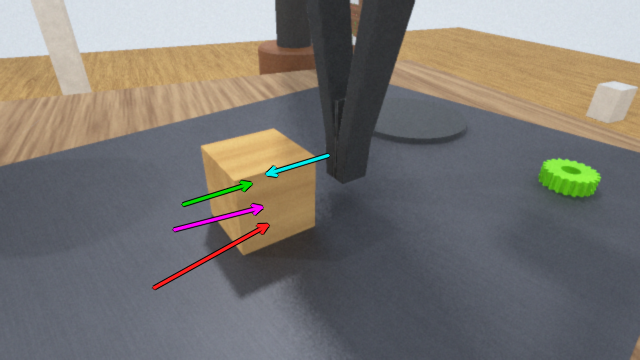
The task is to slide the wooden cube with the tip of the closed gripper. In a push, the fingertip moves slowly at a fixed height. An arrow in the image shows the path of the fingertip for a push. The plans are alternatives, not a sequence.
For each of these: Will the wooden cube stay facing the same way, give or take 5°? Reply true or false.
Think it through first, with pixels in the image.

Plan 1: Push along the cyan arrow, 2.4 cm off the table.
Center of mass: (259, 187)
Path: (328, 155) to (267, 173)
The line of the push goes through the center of mass.
That leaves almost no lever to turn it.
Answer: true

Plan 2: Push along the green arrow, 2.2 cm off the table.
Center of mass: (259, 187)
Path: (183, 204) to (250, 183)
The line of the push goes through the center of mass.
That leaves almost no lever to turn it.
Answer: true
